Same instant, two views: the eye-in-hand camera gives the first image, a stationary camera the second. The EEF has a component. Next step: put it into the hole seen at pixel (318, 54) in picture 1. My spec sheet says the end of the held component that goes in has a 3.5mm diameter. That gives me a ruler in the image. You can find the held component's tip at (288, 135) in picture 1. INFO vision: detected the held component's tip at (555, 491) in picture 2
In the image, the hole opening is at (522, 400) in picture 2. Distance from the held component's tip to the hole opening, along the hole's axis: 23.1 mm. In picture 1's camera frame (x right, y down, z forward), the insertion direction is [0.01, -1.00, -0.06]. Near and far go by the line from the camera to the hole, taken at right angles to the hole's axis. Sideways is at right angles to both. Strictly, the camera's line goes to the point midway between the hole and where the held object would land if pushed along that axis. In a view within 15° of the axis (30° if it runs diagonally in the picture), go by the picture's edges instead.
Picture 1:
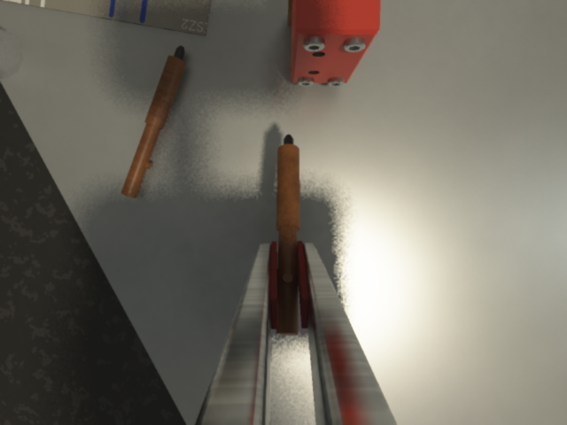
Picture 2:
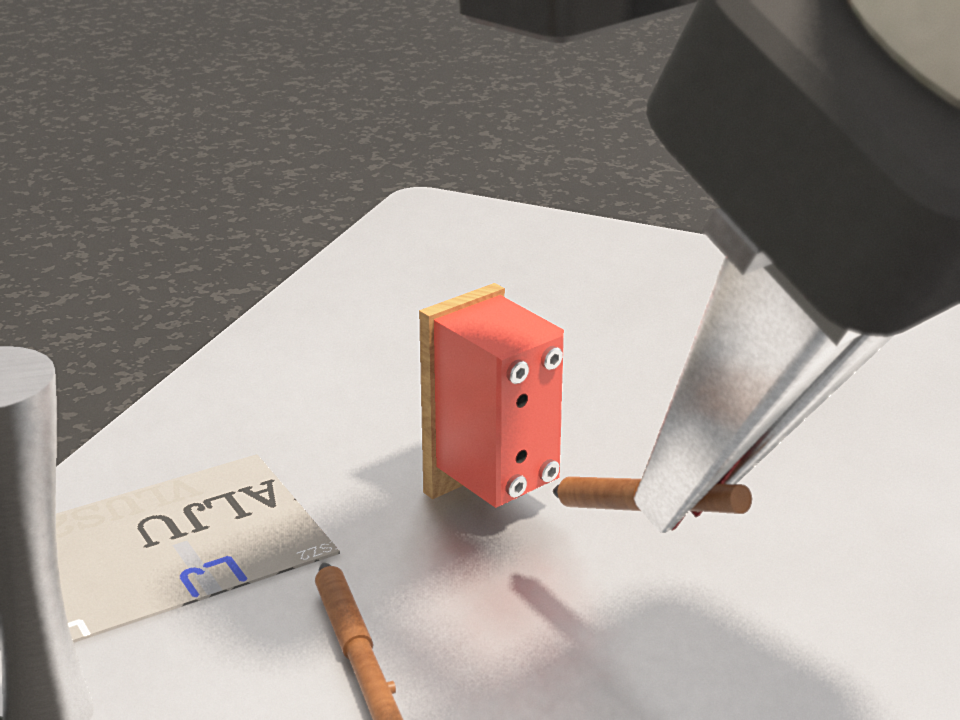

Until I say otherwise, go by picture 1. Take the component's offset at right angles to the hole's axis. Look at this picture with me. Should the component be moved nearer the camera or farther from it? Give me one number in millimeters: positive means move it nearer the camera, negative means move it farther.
+11.3 mm
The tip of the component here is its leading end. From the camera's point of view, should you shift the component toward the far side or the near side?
The near side
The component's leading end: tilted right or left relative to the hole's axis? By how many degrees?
left, 1.3°
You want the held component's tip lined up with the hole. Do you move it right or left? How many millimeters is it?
right, 9.3 mm
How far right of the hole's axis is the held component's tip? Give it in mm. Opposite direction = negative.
-9.3
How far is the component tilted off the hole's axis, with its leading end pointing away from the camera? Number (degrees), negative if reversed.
26.0
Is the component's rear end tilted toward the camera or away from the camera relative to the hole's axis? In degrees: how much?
toward, 26.0°
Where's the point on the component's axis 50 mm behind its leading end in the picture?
(287, 280)
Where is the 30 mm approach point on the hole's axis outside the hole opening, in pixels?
(316, 152)
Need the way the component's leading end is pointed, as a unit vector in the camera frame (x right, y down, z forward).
[0.01, -0.92, 0.38]
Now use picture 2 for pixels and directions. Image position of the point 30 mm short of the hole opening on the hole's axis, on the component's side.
(603, 450)
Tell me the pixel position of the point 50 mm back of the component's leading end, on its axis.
(694, 497)
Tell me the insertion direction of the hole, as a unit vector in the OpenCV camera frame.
[-0.63, -0.38, 0.68]
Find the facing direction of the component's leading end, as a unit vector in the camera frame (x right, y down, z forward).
[-0.56, 0.04, 0.82]
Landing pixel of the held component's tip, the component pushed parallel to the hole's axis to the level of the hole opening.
(495, 451)
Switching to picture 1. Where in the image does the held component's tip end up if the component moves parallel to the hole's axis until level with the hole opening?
(289, 67)
